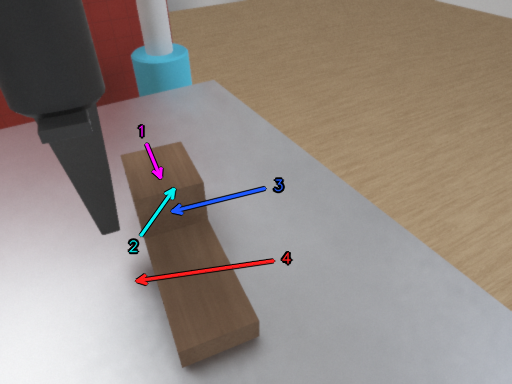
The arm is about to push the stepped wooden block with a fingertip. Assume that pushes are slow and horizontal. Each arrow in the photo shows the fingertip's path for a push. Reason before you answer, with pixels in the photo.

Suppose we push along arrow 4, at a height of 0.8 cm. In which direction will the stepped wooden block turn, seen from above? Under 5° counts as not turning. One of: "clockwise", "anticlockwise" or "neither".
Center of mass: [174, 221]
Path: [272, 260] to [137, 280]
Looking along the push, its line passes 4.3 cm left of the center of mass.
Pushing on the left turns it clockwise.
Answer: clockwise
